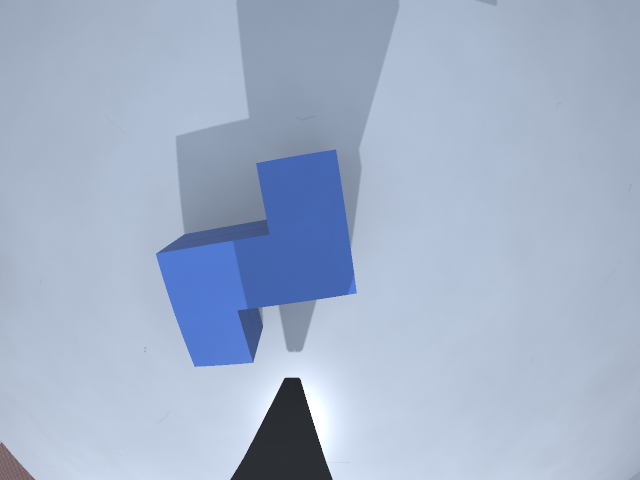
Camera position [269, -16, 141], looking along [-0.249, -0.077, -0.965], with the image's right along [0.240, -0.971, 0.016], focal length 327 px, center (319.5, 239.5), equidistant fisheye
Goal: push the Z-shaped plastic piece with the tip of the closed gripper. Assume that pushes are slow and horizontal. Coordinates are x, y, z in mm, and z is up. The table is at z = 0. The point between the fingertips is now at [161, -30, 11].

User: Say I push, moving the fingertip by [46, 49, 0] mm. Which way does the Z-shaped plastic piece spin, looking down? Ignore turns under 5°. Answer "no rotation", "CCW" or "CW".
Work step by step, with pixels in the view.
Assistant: The push goes from [292, 380] to [207, 277].
In the view, it goes mostly up.
The center of mass is at [259, 260].
The push's line passes left of the center of mass.
Pushing up, left of the center of mass, turns it clockwise.
Answer: CW
